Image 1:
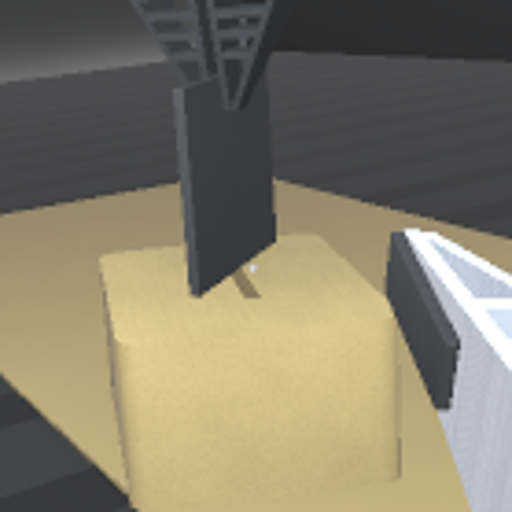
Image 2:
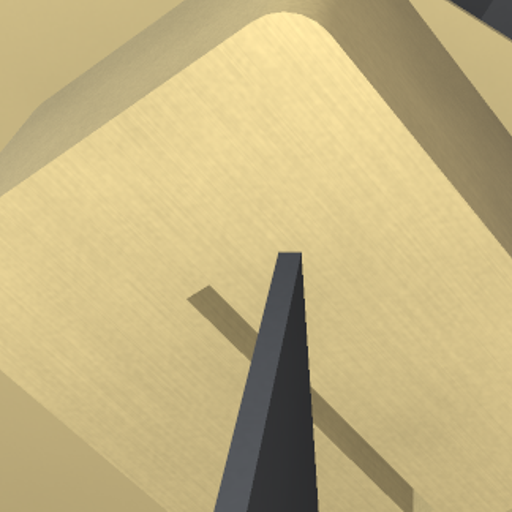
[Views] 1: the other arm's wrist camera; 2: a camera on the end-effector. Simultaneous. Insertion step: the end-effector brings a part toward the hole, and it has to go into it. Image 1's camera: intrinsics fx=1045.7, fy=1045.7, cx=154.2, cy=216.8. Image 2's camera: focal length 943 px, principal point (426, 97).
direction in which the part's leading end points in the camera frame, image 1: [0.09, 0.96, 0.25]
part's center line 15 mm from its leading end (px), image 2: (285, 501)
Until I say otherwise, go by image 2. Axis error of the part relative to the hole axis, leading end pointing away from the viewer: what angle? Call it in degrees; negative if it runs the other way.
1
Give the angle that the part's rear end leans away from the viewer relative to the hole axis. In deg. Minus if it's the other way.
-1
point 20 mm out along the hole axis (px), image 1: (230, 193)
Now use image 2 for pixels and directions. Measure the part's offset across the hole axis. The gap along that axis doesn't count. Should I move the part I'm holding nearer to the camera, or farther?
I should move it farther.
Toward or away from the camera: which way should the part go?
Away from the camera
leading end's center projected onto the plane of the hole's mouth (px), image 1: (236, 274)
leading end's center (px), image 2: (301, 404)
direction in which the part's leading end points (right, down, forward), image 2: [0.00, -0.42, 0.91]
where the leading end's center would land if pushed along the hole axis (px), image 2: (303, 393)
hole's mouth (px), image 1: (235, 270)
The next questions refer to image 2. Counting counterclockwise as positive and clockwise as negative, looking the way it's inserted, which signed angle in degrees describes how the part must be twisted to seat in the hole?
35°
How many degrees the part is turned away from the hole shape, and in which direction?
35° clockwise
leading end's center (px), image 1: (236, 267)
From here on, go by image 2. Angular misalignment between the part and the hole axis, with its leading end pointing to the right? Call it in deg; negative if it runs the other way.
0
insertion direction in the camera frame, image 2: [0.00, -0.44, 0.90]
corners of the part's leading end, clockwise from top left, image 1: (189, 297), (267, 241), (276, 241), (199, 298)
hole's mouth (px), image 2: (318, 411)
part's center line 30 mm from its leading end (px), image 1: (228, 149)
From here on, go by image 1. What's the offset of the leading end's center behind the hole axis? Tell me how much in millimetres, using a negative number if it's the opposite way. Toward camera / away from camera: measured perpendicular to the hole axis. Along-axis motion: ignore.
-3.5
